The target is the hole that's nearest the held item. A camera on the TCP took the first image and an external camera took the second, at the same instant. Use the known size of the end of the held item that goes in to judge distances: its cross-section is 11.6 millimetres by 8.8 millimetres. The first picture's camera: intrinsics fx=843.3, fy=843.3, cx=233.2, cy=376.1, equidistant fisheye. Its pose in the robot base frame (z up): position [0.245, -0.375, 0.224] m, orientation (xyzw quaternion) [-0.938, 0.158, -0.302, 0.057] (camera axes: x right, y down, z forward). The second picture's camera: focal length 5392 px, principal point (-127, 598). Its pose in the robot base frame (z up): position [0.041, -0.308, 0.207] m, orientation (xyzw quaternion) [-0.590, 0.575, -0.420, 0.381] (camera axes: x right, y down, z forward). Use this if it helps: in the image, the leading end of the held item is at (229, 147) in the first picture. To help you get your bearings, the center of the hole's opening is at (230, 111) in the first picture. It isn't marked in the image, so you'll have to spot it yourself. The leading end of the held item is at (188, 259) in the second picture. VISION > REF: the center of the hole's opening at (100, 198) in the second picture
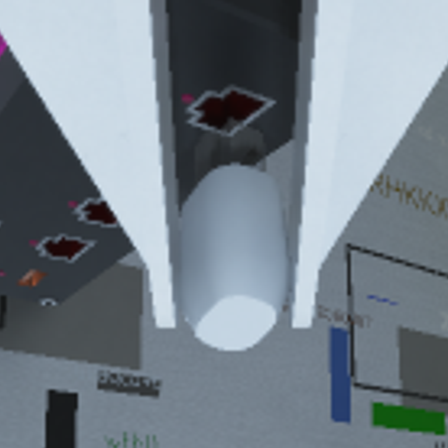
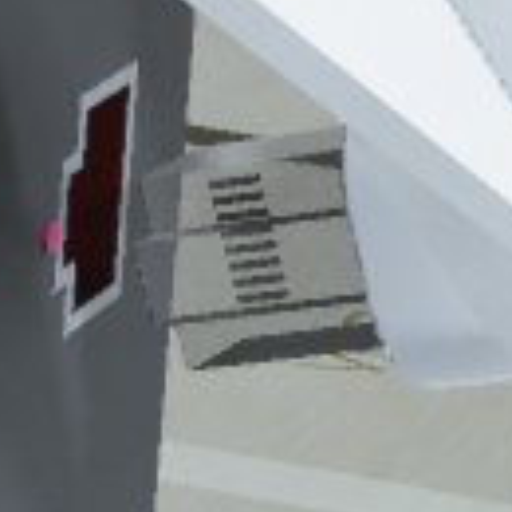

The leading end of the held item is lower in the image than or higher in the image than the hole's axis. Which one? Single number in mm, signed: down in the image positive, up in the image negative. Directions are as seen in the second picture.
2.6
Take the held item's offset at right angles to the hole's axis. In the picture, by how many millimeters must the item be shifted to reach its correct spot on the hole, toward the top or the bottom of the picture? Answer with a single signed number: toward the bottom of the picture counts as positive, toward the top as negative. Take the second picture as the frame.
-2.6 mm
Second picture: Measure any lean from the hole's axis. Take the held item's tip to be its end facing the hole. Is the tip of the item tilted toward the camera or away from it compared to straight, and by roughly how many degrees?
Away from the camera, 16°
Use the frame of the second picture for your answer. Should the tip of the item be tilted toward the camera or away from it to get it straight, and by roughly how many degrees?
Toward the camera, 16°
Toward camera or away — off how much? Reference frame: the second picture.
2.9 mm away from the camera.
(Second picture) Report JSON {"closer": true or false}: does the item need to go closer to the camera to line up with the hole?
{"closer": true}
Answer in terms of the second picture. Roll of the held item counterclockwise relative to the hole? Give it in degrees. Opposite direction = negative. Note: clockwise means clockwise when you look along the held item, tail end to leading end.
2
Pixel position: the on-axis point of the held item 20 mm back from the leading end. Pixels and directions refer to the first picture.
(232, 225)
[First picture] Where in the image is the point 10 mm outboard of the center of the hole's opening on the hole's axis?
(230, 161)
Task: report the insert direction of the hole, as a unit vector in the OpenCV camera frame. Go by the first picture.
[0.00, -0.97, 0.24]
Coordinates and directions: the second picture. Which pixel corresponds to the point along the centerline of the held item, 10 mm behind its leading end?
(336, 239)
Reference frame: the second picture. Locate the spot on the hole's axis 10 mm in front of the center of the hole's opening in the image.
(264, 226)
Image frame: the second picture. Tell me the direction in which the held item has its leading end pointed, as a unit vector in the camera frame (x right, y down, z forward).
[-0.80, 0.08, 0.59]
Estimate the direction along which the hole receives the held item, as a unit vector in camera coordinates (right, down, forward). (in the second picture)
[-0.92, -0.19, 0.34]
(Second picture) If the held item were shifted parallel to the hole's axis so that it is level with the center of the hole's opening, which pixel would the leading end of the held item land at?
(107, 245)
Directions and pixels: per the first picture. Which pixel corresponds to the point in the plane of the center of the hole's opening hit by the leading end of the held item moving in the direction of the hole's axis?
(229, 123)
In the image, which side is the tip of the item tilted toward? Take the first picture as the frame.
Left
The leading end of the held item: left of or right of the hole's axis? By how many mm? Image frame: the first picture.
0.2 mm left
